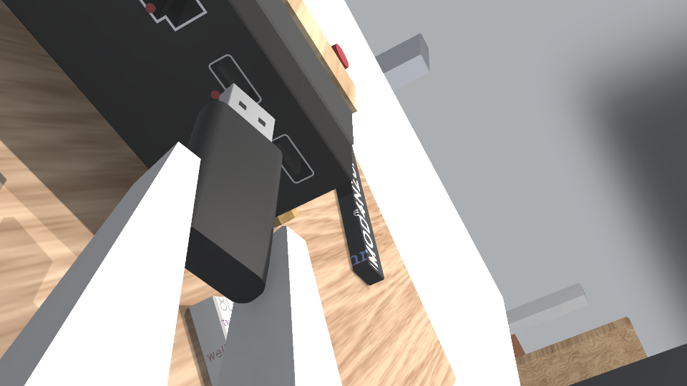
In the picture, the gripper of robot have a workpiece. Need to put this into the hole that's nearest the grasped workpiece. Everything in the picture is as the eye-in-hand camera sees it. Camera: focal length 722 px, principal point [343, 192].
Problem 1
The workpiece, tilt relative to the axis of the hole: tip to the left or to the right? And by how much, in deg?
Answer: Right, 1°
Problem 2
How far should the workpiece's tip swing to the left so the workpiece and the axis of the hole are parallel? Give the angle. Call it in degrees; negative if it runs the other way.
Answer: +1
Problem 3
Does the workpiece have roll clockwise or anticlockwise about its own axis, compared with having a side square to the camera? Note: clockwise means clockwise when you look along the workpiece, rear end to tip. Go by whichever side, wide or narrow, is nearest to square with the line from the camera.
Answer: Clockwise
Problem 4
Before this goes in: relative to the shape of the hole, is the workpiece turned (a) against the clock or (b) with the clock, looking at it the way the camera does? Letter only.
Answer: a
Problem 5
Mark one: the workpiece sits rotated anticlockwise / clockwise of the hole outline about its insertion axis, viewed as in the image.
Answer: anticlockwise
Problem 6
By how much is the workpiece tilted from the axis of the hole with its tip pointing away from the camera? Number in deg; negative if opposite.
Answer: 0
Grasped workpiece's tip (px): [247, 107]
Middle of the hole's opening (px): [235, 83]
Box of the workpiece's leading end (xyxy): [219, 82, 275, 131]
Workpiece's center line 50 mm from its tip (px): [213, 259]
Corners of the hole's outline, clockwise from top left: [209, 65], [228, 54], [261, 100], [241, 110]
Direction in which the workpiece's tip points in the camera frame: [0.00, -0.57, 0.82]
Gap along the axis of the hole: 9 mm
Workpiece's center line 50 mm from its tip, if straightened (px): [219, 262]
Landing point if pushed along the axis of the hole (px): [251, 88]
